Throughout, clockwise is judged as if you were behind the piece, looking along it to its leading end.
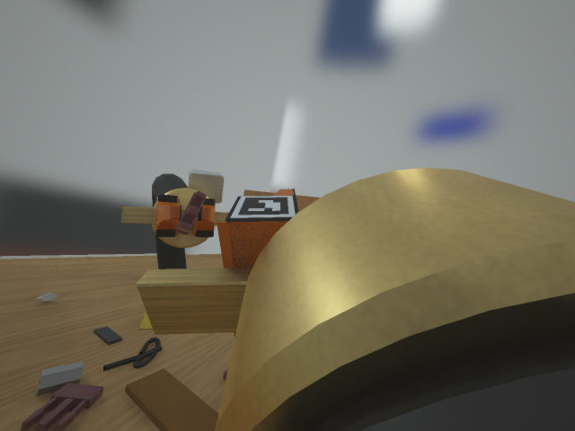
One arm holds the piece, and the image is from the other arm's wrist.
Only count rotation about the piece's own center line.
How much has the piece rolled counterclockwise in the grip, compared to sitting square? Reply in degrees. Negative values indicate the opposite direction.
+21

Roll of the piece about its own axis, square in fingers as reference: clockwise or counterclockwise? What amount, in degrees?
counterclockwise, 21 deg
